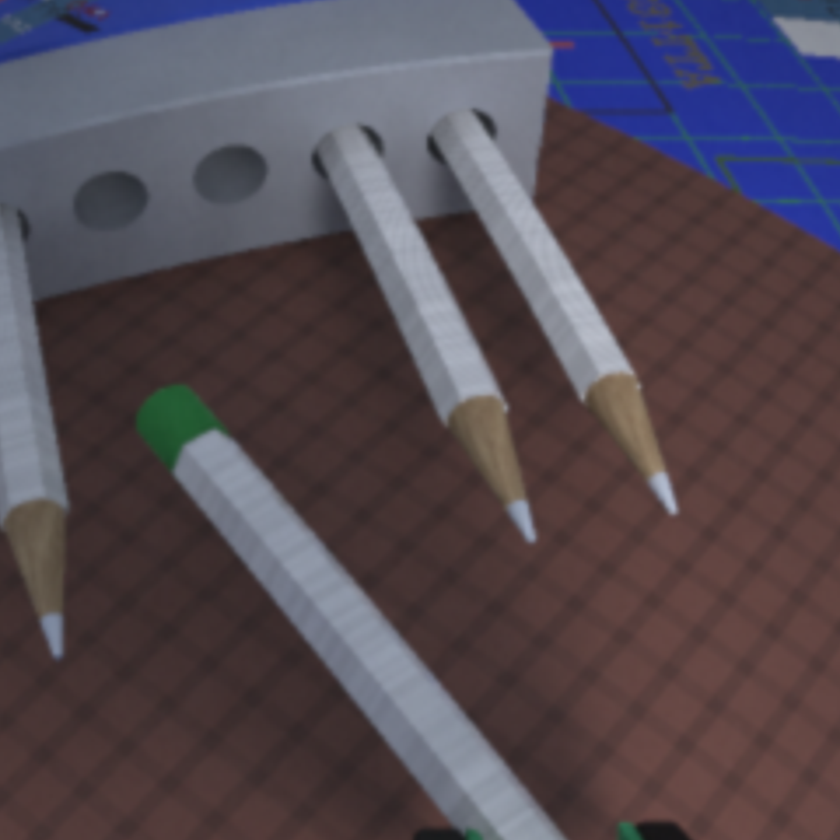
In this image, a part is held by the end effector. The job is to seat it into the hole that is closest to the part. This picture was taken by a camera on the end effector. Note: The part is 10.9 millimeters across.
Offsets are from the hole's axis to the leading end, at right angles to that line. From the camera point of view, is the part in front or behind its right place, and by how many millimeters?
Behind, 2.1 mm

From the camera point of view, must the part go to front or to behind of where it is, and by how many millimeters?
To front, 2.1 mm

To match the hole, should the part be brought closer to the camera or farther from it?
Closer

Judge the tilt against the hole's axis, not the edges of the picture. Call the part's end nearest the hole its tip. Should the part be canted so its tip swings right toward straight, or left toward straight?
Right

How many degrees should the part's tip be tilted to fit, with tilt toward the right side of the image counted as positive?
19°
